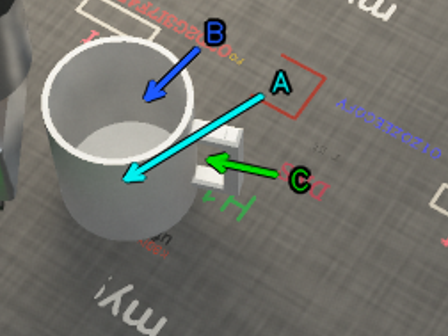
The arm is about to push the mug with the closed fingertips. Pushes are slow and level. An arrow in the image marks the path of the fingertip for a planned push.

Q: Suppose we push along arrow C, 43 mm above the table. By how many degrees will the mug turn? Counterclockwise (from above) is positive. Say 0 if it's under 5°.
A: 0
